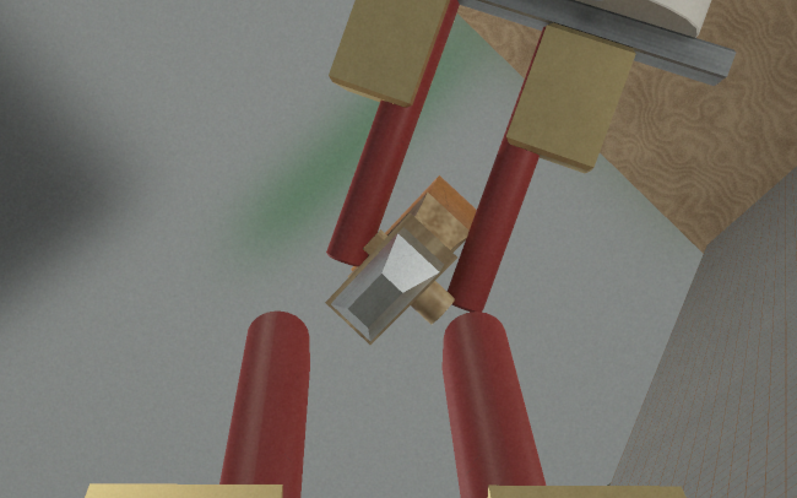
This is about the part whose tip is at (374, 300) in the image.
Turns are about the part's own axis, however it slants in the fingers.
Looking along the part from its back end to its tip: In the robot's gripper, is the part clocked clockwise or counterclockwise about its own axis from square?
counterclockwise

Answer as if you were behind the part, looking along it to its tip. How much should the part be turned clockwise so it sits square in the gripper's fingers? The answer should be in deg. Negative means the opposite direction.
24.3

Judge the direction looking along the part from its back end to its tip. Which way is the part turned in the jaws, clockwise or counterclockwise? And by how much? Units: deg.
counterclockwise, 24.3°
